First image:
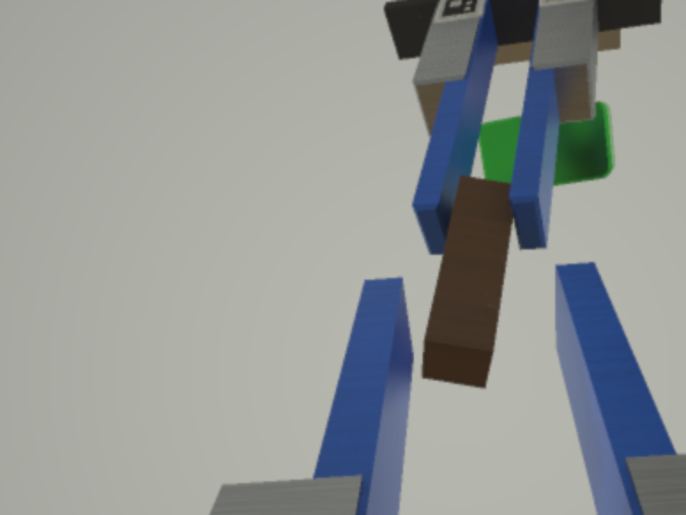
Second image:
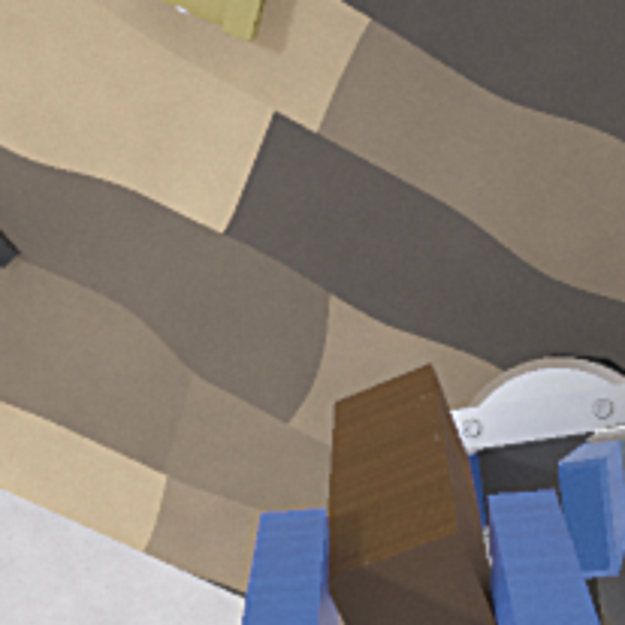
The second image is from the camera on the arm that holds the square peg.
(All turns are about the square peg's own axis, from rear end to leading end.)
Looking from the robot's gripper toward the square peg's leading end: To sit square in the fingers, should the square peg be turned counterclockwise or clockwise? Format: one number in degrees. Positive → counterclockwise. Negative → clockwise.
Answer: -18
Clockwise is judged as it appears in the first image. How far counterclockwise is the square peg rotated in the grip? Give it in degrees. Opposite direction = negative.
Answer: -18
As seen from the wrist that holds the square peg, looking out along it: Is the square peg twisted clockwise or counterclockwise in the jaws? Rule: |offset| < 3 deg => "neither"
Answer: counterclockwise
